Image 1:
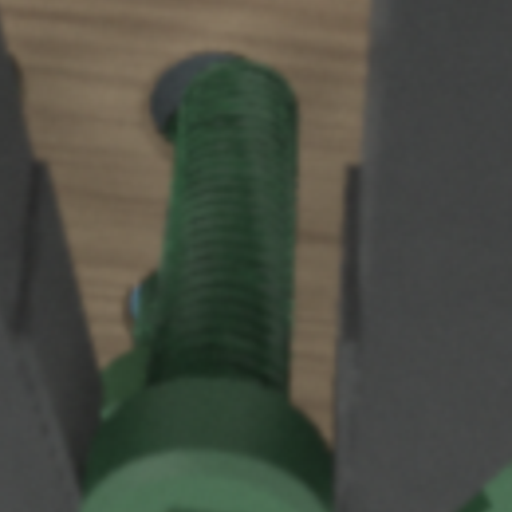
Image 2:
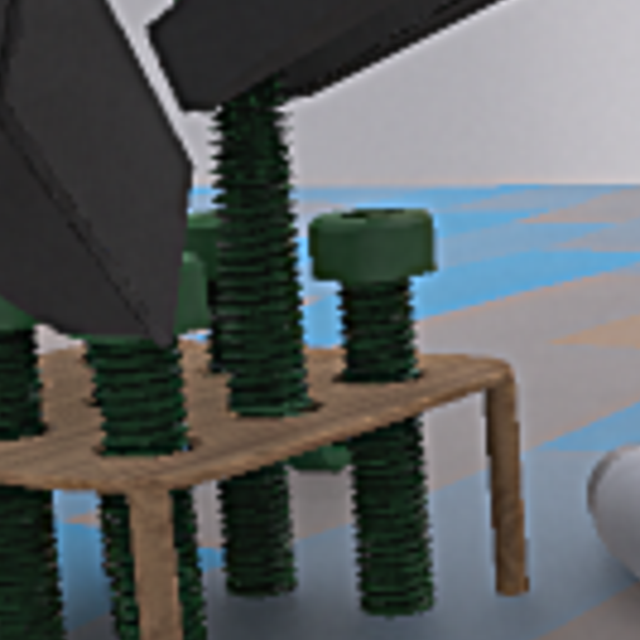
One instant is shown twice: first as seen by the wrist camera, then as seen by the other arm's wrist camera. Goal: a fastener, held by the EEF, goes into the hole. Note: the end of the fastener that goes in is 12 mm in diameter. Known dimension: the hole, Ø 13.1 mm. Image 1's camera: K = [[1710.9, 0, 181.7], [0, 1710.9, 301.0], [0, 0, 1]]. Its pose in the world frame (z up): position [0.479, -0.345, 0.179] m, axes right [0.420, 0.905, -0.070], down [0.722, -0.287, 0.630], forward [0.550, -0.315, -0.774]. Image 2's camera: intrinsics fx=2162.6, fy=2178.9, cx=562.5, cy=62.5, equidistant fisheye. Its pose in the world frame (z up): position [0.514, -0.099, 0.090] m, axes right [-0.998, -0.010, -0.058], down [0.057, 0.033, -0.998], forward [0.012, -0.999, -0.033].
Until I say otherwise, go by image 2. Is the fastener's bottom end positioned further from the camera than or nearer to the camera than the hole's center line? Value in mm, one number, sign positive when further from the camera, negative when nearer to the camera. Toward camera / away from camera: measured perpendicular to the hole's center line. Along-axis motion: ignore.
-3.0
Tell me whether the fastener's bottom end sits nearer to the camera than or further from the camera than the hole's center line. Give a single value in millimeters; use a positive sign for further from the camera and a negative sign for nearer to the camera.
-3.0
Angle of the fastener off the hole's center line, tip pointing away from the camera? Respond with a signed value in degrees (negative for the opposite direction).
0.0
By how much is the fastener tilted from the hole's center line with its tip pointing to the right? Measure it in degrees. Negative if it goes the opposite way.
0.0
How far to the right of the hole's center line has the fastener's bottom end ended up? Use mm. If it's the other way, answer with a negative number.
-0.3
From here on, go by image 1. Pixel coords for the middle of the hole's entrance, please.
(213, 114)
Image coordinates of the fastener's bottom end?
(240, 107)
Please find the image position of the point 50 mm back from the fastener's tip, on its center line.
(211, 466)
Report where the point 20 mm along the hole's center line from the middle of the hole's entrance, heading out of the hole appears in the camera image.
(201, 235)
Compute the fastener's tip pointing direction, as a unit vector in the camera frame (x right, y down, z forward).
[0.07, -0.63, 0.77]
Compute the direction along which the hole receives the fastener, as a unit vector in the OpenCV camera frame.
[0.07, -0.63, 0.77]
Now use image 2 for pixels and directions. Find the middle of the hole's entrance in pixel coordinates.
(271, 409)
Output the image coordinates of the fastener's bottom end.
(269, 407)
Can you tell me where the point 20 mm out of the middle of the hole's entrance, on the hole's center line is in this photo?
(260, 264)
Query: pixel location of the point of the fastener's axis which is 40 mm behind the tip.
(248, 112)
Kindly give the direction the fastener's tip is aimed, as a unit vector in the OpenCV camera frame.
[0.06, 1.00, 0.03]
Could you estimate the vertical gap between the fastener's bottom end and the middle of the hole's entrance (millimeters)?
0.8 mm
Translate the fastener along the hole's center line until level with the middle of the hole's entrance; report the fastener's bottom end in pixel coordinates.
(269, 413)
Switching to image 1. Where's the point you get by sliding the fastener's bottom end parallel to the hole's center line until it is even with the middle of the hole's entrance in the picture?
(240, 103)
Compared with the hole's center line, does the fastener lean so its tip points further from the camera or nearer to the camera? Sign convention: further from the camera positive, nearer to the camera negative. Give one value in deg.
0.0
